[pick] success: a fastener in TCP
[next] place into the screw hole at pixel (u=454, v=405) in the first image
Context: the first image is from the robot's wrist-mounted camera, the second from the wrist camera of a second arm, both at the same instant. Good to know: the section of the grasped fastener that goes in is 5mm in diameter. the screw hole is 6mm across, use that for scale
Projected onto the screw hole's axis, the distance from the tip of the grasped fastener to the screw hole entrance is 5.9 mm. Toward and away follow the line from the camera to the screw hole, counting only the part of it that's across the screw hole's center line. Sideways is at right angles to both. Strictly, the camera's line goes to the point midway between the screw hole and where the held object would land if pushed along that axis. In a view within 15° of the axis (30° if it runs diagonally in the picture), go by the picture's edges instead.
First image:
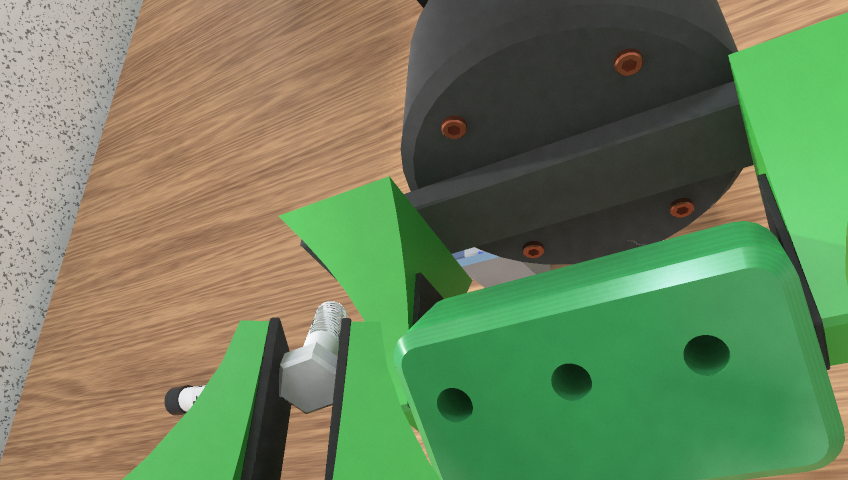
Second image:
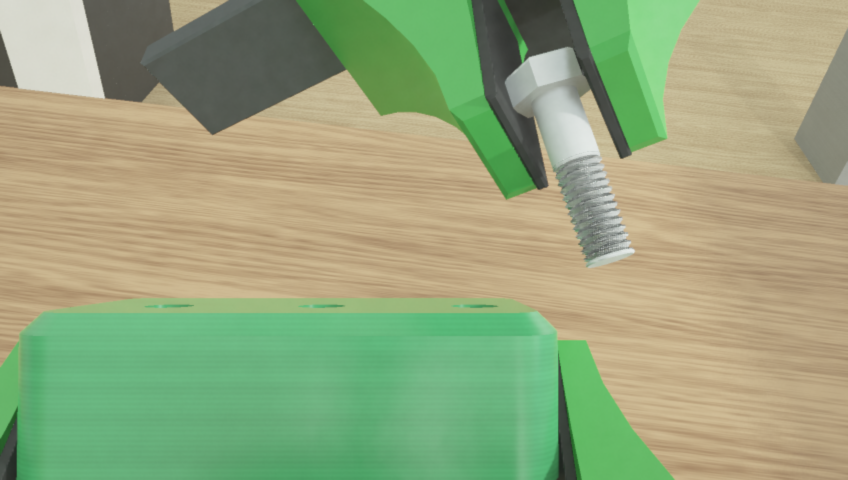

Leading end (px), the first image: x=331, y=315
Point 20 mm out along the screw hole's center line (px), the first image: x=410, y=473
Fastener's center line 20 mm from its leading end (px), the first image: x=310, y=381
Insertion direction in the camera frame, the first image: [0.33, -0.23, 0.91]
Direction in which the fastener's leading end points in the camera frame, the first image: [0.01, -0.32, 0.95]
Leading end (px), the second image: x=610, y=260
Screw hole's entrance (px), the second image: x=474, y=306
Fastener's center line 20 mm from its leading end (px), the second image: x=546, y=77
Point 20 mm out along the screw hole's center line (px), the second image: x=474, y=148
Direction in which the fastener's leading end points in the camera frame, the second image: [0.27, 0.94, -0.21]
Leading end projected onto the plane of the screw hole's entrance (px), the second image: x=610, y=321
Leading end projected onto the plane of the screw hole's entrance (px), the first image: x=348, y=303
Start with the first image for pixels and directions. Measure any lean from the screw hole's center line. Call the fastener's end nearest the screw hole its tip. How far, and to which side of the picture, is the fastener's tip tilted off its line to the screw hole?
17.3° to the left
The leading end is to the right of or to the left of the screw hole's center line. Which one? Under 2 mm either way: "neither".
Left
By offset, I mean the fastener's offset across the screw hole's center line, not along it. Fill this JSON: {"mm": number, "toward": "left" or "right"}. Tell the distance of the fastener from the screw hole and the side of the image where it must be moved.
{"mm": 24, "toward": "right"}
